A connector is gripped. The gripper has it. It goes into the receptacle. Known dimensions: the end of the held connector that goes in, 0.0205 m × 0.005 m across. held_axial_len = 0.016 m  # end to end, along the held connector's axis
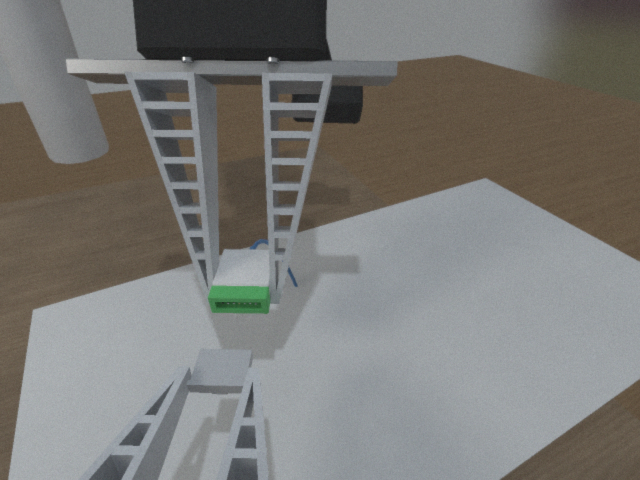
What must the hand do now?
It's lined up and straight, so slide it straight in.
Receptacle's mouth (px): [238, 306]
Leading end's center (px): [227, 352]
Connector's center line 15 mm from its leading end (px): [218, 387]
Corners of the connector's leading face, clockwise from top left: [200, 348], [251, 349], [253, 356], [202, 355]
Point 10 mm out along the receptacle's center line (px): [234, 324]
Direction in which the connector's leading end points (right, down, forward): [0.02, -0.64, 0.77]
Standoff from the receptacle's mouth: 24 mm
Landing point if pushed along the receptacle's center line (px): [238, 306]
